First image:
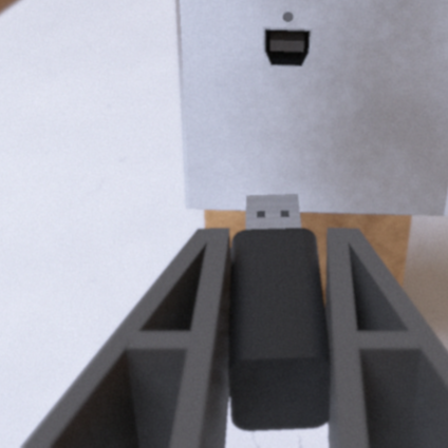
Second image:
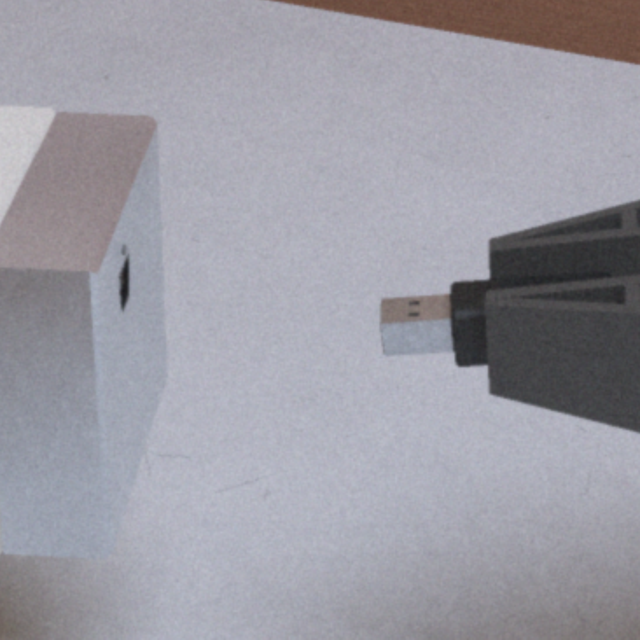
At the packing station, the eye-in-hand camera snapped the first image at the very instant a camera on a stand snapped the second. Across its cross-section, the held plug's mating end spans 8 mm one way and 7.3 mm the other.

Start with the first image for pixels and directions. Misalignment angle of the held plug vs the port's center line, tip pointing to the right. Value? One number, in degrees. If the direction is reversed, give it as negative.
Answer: -2.8
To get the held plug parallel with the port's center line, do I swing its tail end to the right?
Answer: No
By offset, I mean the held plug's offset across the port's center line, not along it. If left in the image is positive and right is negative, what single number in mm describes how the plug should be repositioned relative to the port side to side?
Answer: -2 mm
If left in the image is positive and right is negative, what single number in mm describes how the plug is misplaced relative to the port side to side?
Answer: +2 mm
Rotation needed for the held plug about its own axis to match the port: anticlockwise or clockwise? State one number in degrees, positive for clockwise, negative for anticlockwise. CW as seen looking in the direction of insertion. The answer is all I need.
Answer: 1.9
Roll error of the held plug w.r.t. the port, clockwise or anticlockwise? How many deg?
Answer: 1.9° anticlockwise
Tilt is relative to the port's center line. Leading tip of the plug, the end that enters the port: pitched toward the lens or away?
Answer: Away
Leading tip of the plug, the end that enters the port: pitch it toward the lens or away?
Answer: Toward the lens
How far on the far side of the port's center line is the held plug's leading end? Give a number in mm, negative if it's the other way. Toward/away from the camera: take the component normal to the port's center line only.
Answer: 5
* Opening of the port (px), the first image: (287, 47)
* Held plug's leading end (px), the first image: (272, 213)
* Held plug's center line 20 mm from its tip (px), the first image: (276, 294)
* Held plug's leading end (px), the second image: (382, 329)
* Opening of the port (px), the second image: (124, 284)
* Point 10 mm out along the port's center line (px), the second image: (183, 287)
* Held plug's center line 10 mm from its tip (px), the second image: (441, 325)
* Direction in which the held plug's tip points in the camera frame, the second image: [-1.00, 0.07, 0.04]
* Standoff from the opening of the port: 44 mm
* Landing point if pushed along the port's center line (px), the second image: (124, 317)
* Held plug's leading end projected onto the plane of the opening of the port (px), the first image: (278, 72)
